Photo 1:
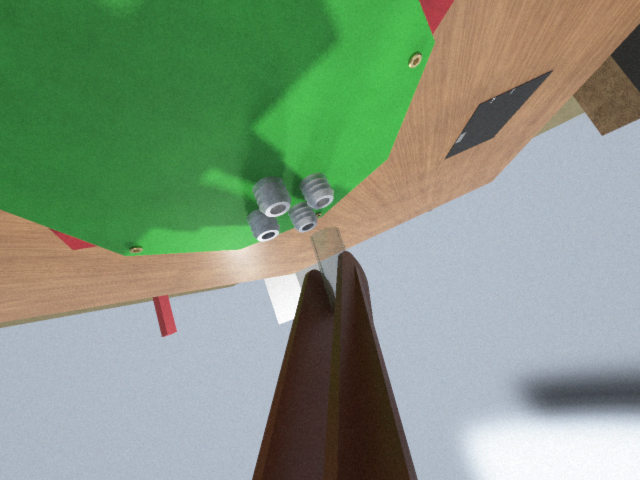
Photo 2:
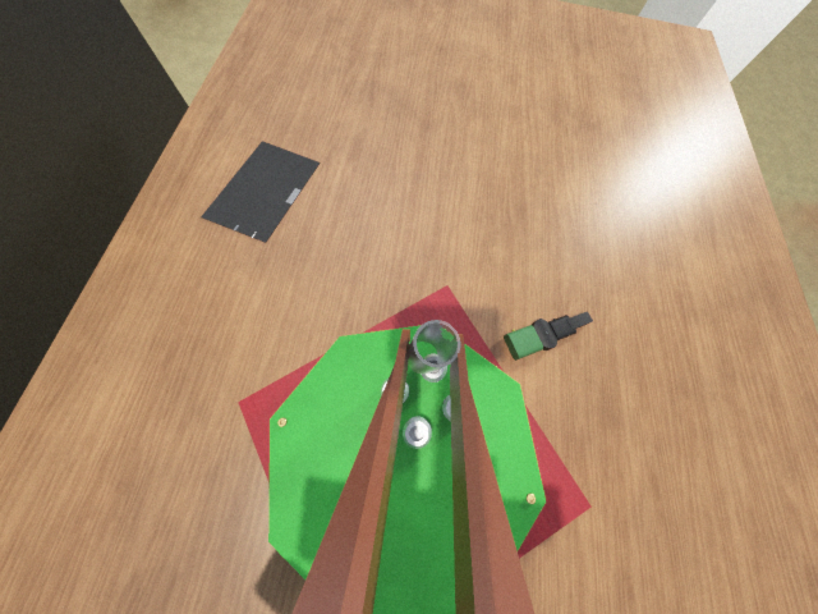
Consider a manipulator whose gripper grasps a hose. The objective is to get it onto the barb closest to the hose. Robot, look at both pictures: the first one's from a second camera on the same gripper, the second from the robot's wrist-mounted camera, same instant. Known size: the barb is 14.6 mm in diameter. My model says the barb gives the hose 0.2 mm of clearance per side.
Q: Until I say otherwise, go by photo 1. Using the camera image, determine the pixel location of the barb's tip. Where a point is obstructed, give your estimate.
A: [307, 227]

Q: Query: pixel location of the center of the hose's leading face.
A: [324, 233]

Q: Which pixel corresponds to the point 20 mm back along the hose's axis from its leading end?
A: [335, 266]

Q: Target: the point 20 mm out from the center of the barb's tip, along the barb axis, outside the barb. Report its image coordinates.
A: [322, 257]

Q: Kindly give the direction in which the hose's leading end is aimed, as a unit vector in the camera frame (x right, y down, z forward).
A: [-0.31, -0.92, 0.25]

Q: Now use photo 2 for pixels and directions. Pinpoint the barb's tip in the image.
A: [433, 367]

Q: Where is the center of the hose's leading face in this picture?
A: [423, 356]

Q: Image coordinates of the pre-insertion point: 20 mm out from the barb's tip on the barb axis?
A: [434, 362]

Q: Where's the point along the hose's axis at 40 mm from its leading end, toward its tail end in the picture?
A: [435, 344]

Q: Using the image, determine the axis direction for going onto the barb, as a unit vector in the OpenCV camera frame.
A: [0.02, 0.28, 0.96]

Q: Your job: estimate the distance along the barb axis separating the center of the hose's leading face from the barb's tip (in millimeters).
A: 7.2 mm

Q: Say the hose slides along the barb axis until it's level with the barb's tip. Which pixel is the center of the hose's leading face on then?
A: [423, 358]

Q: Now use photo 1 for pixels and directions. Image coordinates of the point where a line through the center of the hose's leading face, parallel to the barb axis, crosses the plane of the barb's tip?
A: [319, 222]

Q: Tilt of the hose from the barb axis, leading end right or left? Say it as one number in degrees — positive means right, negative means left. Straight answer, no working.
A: 7.3

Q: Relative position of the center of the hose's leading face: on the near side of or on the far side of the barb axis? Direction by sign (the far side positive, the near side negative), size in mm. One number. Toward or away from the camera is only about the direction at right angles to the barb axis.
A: 1.4
